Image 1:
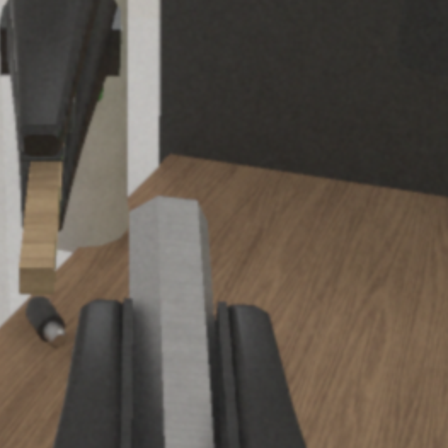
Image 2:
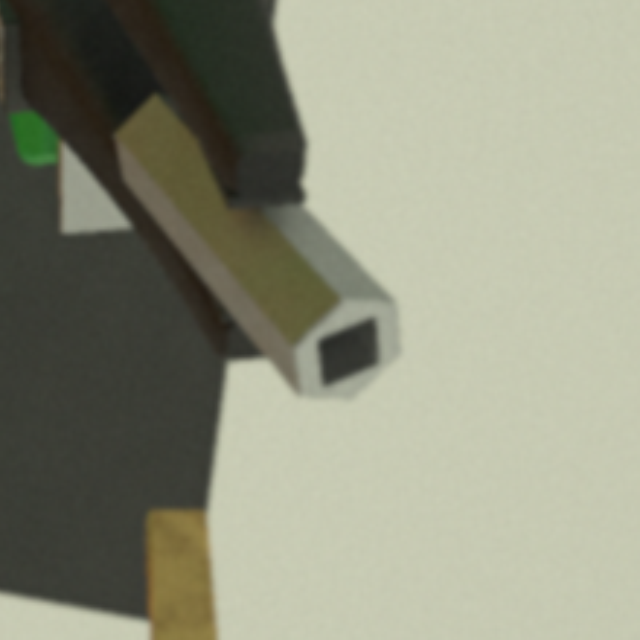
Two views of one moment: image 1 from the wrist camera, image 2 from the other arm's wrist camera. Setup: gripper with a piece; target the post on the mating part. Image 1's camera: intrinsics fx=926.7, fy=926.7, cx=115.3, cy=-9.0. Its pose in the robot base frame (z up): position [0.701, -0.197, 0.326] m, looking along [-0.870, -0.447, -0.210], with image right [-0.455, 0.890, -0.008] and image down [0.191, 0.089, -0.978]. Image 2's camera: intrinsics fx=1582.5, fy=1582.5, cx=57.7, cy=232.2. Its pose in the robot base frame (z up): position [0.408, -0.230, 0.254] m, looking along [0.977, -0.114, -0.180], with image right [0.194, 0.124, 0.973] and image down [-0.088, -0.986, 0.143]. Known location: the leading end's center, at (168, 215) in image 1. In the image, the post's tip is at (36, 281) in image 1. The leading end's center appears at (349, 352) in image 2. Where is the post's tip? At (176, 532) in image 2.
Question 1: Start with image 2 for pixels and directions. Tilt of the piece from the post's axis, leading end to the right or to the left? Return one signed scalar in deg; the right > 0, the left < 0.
22

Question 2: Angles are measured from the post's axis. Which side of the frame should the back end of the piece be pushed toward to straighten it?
Right

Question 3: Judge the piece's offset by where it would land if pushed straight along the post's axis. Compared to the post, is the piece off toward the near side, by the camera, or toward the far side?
Toward the near side, 20 mm.

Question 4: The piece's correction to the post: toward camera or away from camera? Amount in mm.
Away from camera, 20 mm.

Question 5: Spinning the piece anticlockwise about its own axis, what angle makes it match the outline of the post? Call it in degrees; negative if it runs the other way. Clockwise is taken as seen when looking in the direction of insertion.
11

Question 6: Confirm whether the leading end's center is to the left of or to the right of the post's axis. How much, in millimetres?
right, 20 mm

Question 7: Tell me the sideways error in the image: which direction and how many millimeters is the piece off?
Right, 20 mm

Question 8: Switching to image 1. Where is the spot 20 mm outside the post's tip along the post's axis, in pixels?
(28, 368)

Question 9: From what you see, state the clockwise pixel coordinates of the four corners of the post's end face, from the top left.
(18, 267), (54, 267), (54, 294), (19, 294)

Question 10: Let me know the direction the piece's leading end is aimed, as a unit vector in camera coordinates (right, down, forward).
[0.00, -0.72, 0.69]

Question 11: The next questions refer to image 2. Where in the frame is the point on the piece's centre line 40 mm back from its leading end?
(182, 162)

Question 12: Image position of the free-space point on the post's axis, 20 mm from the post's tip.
(169, 410)

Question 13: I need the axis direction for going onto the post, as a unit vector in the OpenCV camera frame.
[-0.02, 0.56, -0.83]

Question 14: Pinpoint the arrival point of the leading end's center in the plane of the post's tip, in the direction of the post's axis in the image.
(352, 366)

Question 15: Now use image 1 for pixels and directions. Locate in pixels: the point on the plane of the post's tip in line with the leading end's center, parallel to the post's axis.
(167, 206)

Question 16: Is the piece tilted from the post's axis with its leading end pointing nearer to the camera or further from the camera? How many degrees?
nearer, 22 degrees

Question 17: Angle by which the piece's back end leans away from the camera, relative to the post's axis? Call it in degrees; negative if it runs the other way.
22
